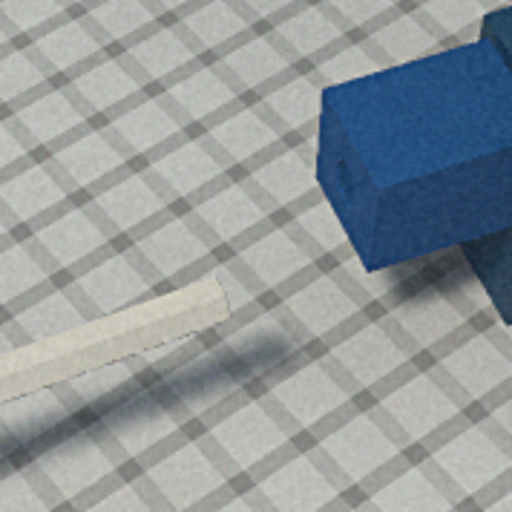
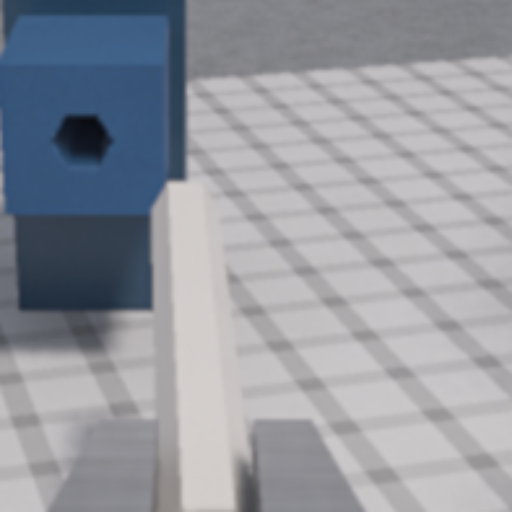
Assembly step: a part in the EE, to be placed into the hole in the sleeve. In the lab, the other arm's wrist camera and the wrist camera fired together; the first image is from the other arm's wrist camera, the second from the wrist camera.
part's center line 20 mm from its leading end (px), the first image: [104, 341]
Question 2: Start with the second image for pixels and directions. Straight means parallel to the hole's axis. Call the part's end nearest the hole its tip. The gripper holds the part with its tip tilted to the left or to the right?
The tip is tilted to the left.
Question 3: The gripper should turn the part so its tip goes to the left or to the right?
So the tip goes to the right.
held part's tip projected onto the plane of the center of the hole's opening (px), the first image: [380, 246]
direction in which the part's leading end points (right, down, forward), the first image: [0.92, -0.36, 0.14]
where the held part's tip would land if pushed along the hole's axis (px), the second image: [186, 140]
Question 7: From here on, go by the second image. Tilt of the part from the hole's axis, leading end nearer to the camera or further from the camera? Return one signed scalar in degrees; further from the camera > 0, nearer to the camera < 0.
0
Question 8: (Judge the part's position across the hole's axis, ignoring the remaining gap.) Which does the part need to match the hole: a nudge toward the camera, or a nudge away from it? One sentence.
It needs a nudge away from the camera.
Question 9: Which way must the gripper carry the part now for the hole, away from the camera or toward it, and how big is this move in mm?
Away from the camera, 2.3 mm.
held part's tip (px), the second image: [184, 208]
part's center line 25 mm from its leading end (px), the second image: [190, 290]
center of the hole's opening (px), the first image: [345, 183]
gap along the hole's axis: 27.4 mm
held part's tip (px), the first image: [222, 298]
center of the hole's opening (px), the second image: [82, 141]
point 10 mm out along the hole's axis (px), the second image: [76, 164]
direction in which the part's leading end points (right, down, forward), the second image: [-0.04, -0.44, 0.90]
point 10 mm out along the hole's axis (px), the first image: [289, 200]
